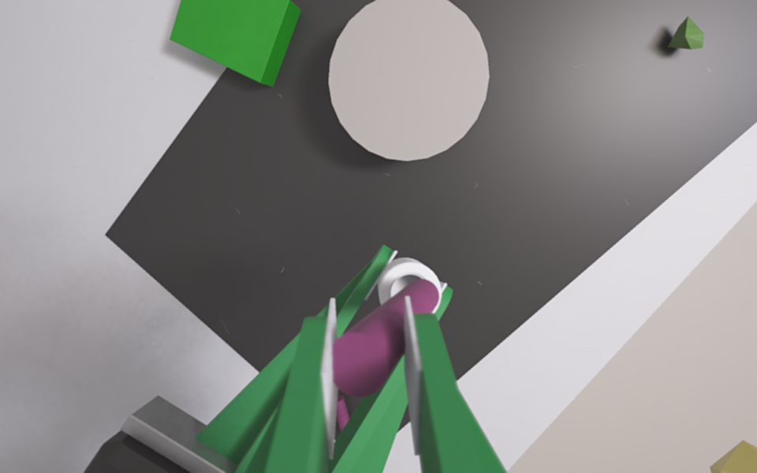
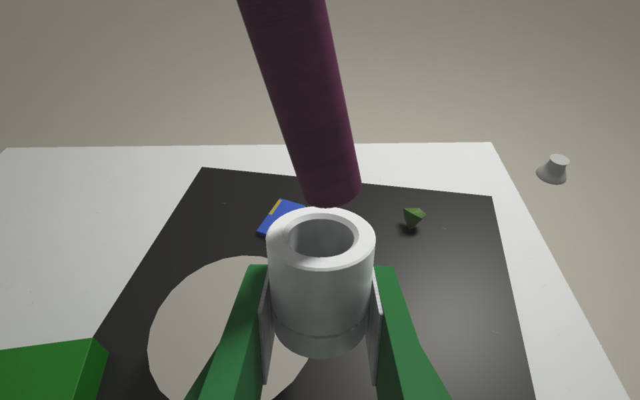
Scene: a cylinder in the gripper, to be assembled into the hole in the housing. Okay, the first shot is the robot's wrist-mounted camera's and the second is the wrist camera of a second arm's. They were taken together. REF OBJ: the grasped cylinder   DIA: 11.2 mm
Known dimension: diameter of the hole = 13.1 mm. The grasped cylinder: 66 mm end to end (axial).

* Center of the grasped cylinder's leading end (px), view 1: (422, 295)
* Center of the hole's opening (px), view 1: (410, 293)
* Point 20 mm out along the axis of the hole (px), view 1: (416, 304)
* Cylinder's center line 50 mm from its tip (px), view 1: (381, 338)
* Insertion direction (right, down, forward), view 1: [-0.03, -0.02, 1.00]
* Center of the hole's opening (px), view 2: (320, 233)
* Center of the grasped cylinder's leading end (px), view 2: (332, 187)
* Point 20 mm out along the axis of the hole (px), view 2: (321, 135)
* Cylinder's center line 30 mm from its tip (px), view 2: (286, 19)
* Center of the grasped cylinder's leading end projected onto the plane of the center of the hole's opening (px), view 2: (331, 227)
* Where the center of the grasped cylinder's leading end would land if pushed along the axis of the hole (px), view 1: (418, 291)

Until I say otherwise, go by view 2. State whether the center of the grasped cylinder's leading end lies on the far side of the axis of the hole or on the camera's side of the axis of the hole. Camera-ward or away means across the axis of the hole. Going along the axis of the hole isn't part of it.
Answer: Far side

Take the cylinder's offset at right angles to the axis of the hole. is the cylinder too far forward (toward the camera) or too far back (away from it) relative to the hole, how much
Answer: too far back, 2 mm

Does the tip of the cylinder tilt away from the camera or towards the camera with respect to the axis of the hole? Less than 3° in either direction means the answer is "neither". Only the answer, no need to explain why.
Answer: Away

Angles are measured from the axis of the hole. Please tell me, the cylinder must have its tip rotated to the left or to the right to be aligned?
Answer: To the left.

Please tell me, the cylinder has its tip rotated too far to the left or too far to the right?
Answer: Too far to the right.

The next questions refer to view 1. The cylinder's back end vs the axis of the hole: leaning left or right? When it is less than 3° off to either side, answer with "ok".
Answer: Left

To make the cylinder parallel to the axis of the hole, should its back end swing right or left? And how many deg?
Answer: Right, 17°
